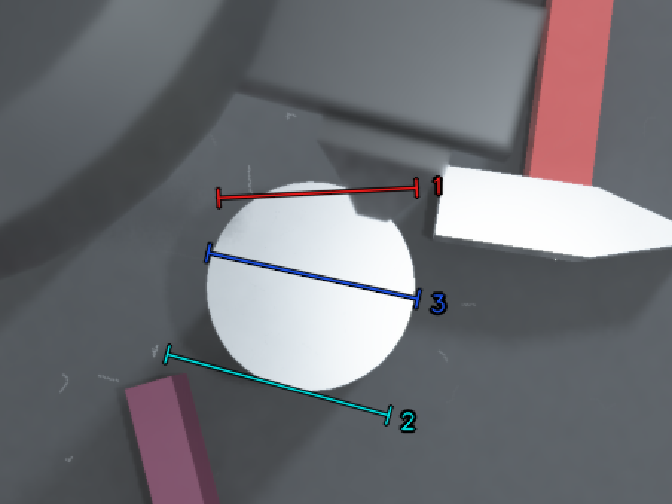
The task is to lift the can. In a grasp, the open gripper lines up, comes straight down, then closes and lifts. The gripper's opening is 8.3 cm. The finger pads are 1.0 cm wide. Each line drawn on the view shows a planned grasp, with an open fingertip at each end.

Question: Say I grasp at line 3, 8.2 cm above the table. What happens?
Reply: It's held firmly, and lifts cleanly.
